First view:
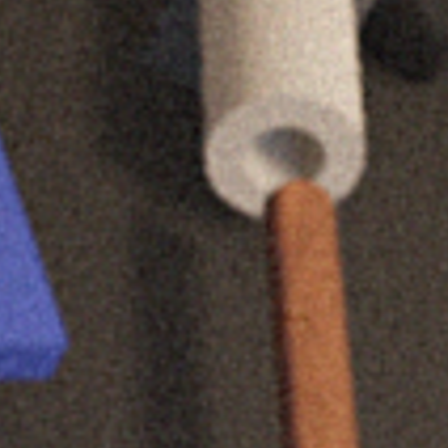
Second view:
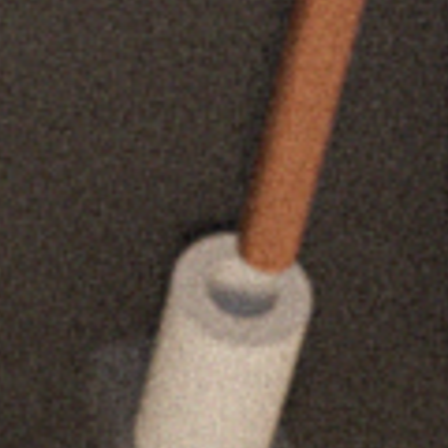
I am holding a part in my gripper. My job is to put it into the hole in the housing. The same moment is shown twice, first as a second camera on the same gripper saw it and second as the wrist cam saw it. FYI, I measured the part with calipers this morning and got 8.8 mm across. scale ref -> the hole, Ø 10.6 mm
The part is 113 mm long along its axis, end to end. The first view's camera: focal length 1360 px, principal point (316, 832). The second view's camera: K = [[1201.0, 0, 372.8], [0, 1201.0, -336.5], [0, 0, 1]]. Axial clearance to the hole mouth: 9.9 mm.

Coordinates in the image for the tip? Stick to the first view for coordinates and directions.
(298, 207)
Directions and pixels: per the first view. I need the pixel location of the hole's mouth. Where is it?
(284, 159)
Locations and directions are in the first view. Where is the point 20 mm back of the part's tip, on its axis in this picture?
(310, 346)
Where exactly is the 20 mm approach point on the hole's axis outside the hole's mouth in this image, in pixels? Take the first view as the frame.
(292, 290)
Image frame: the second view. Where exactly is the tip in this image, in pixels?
(266, 248)
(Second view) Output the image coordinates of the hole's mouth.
(242, 288)
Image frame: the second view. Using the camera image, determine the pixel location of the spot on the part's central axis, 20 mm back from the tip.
(296, 129)
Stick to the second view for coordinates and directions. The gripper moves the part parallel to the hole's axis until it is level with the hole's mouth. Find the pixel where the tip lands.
(250, 304)
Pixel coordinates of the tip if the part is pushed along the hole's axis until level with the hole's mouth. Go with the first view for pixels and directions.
(294, 142)
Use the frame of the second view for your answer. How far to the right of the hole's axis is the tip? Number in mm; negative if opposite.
1.6
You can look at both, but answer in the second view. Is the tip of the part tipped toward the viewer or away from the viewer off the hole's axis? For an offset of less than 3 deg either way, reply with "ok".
ok
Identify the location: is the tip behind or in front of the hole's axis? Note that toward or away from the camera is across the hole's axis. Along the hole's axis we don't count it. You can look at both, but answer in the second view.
in front
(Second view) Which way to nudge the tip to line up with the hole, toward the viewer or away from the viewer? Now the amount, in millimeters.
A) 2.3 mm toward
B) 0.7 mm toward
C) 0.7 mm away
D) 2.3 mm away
D
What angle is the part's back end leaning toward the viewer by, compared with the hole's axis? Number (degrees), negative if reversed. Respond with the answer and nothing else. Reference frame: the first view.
-0.7
